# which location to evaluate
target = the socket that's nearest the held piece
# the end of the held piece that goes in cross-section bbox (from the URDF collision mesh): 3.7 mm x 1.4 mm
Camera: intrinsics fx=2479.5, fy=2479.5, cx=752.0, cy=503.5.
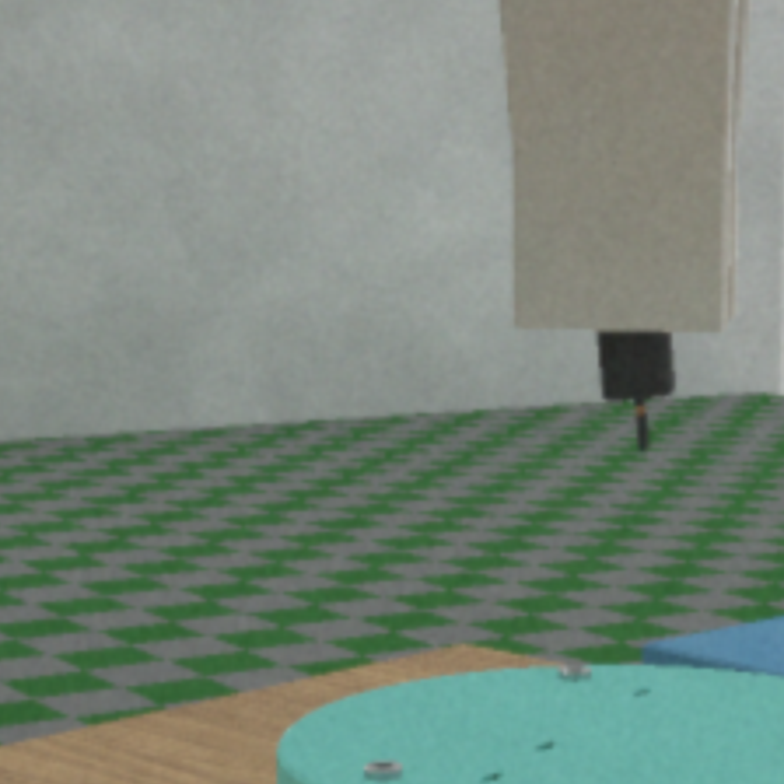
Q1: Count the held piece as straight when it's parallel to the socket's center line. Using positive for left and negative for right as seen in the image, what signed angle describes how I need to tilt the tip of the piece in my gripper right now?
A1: 6°
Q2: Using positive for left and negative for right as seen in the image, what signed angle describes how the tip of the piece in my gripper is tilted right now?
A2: -6°
